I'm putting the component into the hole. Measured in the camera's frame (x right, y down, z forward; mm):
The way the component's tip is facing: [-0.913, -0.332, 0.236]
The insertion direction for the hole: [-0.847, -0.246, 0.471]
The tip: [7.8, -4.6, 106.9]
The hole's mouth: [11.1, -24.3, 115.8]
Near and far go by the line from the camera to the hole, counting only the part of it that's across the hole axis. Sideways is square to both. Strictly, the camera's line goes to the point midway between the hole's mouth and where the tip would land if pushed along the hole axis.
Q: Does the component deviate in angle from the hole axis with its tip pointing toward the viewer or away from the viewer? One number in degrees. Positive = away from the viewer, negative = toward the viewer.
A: -14
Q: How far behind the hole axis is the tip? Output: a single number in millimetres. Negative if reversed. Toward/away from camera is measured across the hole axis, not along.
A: -10
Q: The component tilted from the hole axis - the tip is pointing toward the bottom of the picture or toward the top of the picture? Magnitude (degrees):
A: Up, 6 deg
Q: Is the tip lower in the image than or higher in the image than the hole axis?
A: Lower
